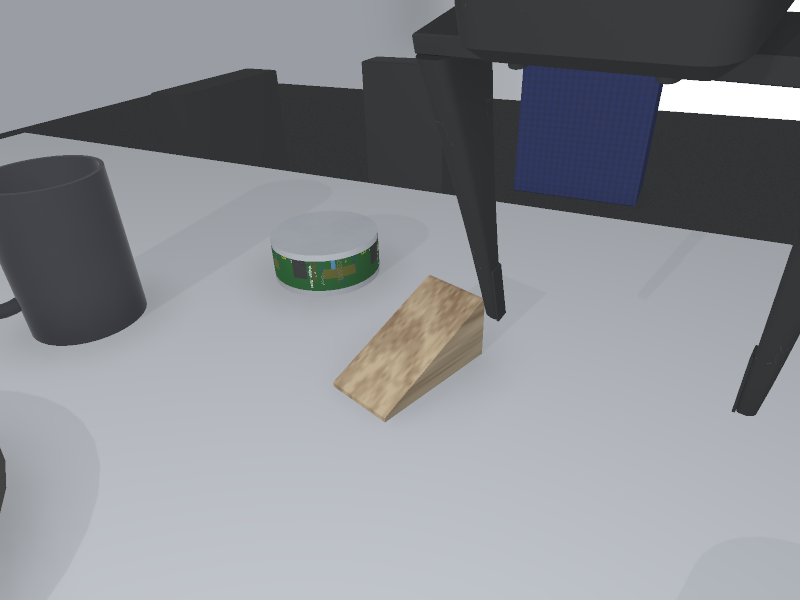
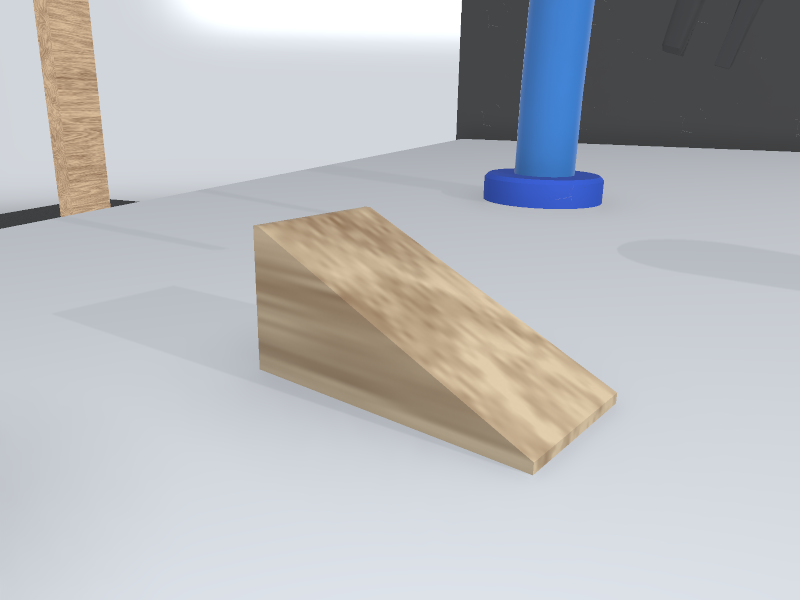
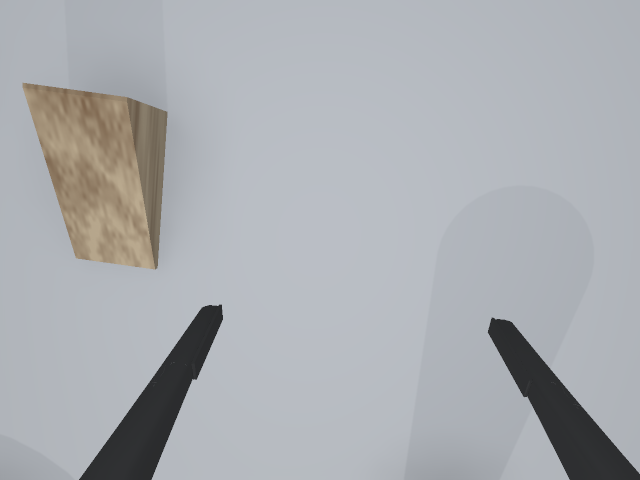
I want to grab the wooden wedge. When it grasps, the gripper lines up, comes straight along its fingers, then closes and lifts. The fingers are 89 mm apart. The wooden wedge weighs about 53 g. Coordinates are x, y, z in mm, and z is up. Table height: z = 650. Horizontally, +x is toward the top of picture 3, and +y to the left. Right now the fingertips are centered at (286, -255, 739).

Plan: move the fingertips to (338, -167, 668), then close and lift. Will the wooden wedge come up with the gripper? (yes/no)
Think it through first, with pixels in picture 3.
Open fingertips: (82, 160) and (260, 167)
Their height above the table: 18 mm
Way in: a finger hits the wooden wedge at (68, 159).
Answer: no

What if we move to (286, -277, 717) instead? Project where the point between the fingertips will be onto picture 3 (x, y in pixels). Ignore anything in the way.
(408, 298)

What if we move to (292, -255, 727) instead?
(353, 289)

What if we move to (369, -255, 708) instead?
(353, 77)
